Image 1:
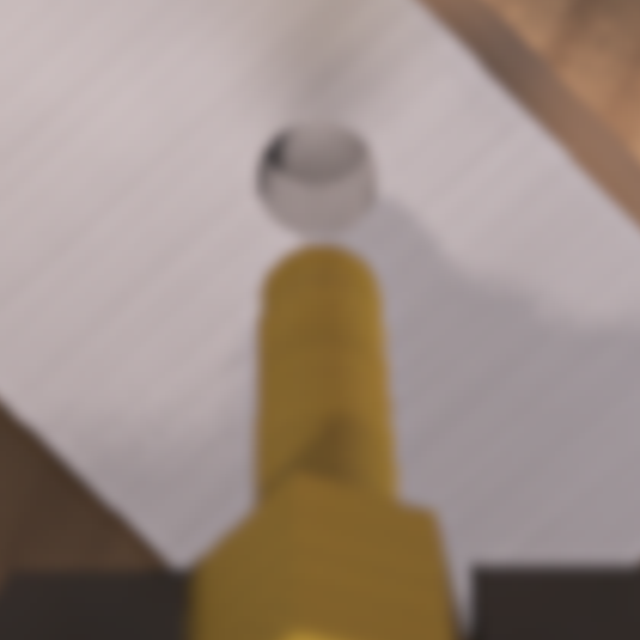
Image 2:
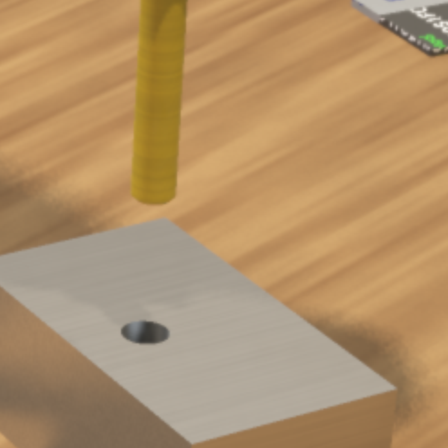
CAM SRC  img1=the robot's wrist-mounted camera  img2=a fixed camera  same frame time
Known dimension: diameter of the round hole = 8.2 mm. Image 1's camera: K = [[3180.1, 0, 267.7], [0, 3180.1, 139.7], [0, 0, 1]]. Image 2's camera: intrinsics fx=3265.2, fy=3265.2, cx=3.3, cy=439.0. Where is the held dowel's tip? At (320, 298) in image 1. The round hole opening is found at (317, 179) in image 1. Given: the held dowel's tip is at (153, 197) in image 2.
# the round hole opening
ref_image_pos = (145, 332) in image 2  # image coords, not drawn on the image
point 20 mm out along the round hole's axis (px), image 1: (318, 272)
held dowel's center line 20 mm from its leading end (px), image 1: (323, 418)
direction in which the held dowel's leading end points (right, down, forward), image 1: [0.01, -0.27, 0.96]
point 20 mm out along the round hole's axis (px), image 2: (152, 224)
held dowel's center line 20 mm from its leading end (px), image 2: (159, 83)
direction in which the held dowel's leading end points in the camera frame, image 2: [-0.03, 0.87, 0.50]
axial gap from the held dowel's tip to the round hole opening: 2.5 cm
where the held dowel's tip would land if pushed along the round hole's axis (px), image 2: (144, 332)
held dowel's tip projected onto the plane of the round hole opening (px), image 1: (319, 180)

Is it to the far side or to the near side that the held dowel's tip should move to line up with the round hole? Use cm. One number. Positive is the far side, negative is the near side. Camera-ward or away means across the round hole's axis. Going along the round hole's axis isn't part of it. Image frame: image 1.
0.0
